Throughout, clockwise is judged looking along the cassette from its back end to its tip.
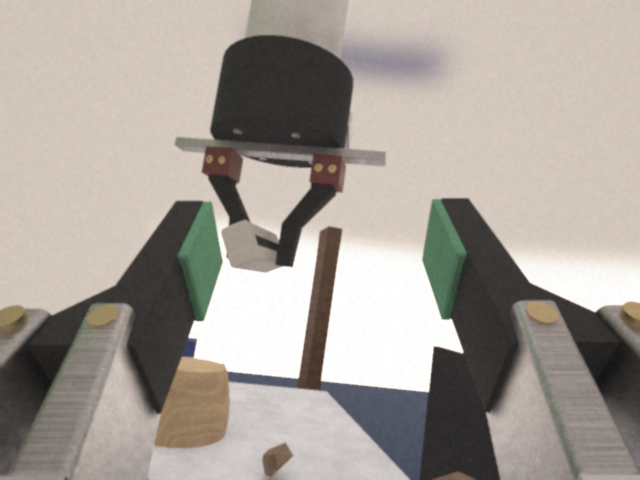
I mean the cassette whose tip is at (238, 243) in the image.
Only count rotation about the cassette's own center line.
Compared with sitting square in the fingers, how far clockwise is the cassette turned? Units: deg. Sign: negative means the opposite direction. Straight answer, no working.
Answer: 26.4

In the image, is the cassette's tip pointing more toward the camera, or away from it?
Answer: toward

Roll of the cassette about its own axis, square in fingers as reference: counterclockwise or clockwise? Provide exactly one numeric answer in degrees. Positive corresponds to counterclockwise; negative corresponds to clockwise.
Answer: -26.4
